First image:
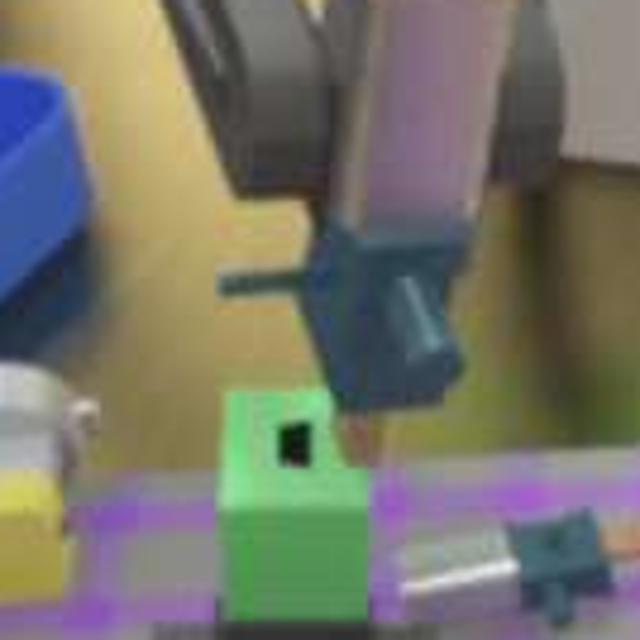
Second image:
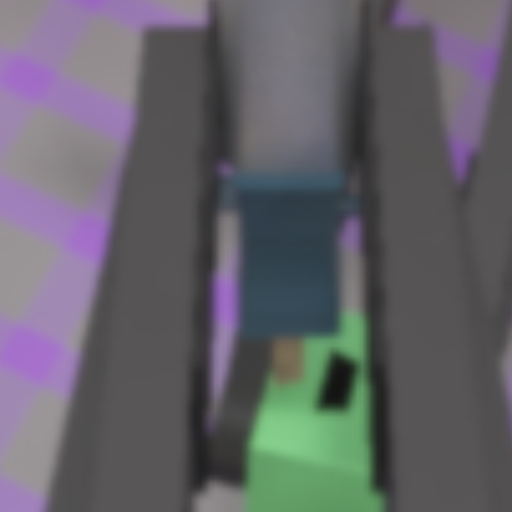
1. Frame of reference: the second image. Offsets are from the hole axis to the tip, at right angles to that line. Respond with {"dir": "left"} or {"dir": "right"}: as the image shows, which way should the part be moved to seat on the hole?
{"dir": "right"}
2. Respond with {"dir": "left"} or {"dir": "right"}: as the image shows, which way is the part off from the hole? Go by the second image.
{"dir": "left"}
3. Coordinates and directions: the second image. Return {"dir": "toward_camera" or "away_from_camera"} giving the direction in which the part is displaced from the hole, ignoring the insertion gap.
{"dir": "away_from_camera"}
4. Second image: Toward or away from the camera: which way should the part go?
Toward the camera
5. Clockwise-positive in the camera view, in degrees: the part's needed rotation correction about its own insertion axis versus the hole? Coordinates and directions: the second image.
13°
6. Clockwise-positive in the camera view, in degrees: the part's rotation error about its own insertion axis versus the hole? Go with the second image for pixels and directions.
-13°
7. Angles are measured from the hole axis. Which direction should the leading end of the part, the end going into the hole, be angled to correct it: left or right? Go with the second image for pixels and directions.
left
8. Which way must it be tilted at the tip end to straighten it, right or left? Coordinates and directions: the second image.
left
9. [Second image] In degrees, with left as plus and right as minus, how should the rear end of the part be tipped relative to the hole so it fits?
-4°
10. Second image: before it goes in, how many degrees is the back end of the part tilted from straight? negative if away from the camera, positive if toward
-6°
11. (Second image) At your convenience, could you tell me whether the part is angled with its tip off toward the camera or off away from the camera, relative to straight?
Toward
